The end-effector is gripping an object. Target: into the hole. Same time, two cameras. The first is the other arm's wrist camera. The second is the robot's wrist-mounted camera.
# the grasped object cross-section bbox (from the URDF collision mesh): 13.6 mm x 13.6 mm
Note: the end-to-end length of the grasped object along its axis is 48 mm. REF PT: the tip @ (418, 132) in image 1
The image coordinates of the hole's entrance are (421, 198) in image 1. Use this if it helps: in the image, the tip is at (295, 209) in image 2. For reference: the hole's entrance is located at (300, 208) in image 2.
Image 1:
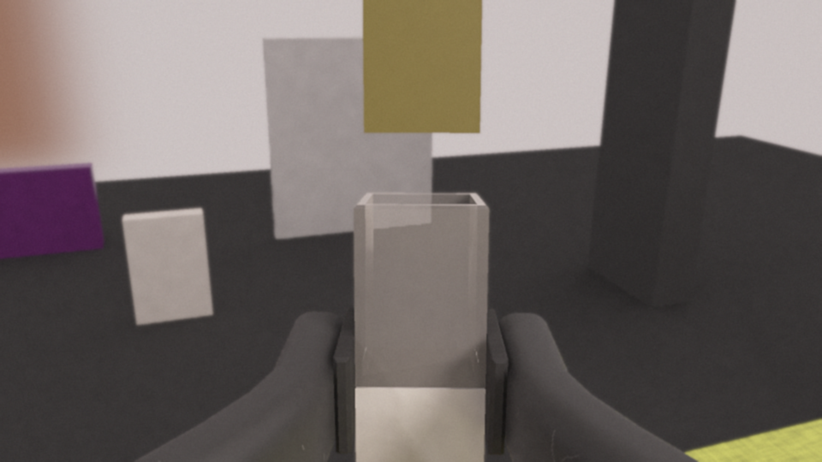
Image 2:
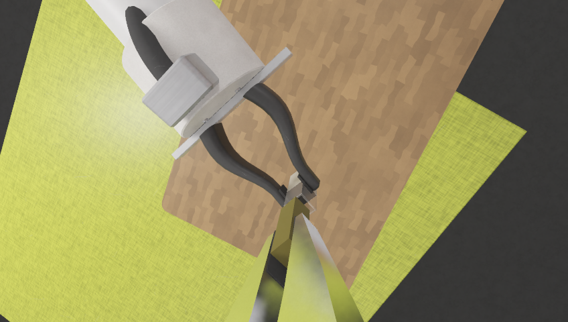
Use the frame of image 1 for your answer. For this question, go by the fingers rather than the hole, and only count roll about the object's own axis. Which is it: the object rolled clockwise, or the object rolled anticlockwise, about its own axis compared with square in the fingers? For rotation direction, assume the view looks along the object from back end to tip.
Anticlockwise
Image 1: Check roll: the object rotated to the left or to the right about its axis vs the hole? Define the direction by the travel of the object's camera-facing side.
Right
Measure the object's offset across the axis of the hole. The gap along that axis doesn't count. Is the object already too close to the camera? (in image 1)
Yes
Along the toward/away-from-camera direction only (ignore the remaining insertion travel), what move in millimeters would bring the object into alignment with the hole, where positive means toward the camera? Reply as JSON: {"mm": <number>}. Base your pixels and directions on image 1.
{"mm": -4.7}
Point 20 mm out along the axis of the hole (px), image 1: (422, 45)
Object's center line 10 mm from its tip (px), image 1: (418, 50)
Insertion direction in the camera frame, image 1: [0.00, 0.99, 0.16]
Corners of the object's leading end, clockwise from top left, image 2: (281, 208), (295, 196), (309, 210), (295, 222)
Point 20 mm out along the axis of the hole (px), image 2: (298, 223)
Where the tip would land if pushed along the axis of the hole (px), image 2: (296, 203)
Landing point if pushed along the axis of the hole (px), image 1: (418, 202)
